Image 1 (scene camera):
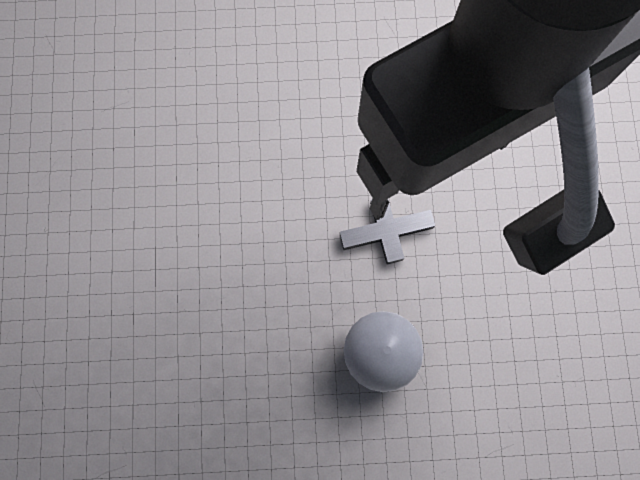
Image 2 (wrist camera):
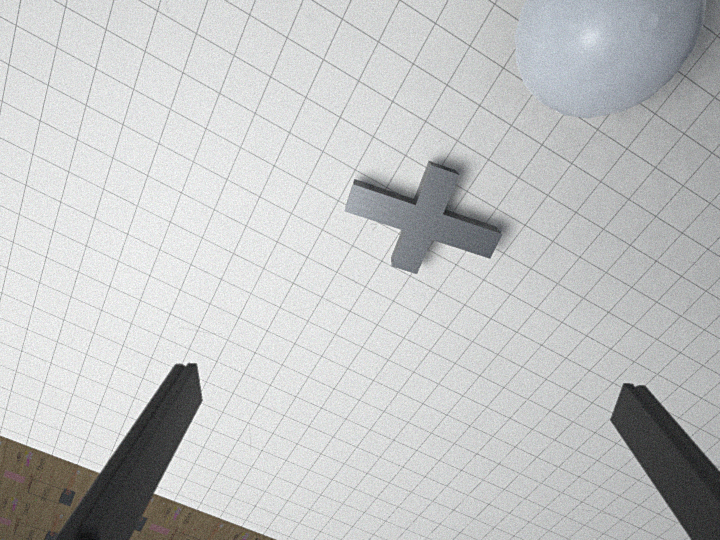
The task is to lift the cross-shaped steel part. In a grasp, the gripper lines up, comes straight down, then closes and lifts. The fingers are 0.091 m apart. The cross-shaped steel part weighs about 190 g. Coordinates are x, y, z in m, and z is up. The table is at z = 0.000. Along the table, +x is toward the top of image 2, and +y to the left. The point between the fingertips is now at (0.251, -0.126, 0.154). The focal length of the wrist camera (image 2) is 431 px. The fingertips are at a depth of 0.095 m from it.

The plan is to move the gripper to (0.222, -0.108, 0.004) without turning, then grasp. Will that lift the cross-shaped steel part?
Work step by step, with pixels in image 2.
Open fingertips: (273, 249) and (434, 256)
Their height above the table: 0.004 m
Way in: clear.
The fingers overlap it by 0.009 m from their tips.
They meet a corner or a slope.
That's too steep for friction to hold.
Answer: No.
